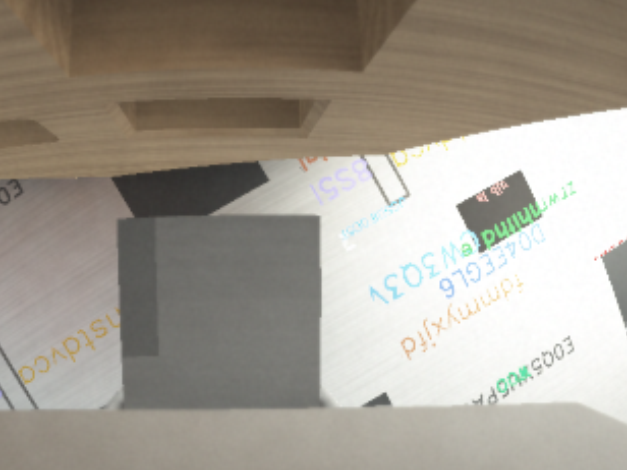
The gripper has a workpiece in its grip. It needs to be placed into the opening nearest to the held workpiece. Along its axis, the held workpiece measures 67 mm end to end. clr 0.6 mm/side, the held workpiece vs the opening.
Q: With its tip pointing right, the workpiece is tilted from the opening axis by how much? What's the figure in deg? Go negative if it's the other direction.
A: 0

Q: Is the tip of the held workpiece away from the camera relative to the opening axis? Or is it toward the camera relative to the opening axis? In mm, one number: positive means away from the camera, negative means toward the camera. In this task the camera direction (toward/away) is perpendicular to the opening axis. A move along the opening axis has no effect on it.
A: 0
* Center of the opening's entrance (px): (217, 120)
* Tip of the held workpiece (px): (218, 221)
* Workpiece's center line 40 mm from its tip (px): (221, 398)
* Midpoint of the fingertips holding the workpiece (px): (222, 425)
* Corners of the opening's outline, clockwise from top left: (112, 105), (320, 102), (300, 136), (135, 138)
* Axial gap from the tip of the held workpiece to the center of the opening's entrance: 23 mm
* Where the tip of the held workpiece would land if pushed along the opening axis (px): (217, 119)
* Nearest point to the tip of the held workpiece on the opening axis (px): (218, 221)
